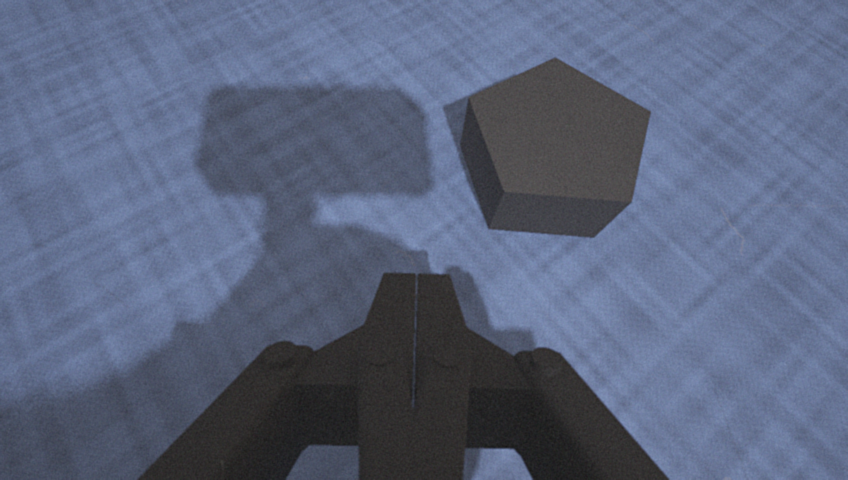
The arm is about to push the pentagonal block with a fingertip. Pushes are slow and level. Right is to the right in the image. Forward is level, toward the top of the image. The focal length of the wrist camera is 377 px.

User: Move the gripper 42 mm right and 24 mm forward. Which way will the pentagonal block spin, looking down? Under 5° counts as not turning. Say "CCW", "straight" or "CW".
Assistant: CCW

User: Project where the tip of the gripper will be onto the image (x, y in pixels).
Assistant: (580, 209)

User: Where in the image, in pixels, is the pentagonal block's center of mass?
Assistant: (548, 152)
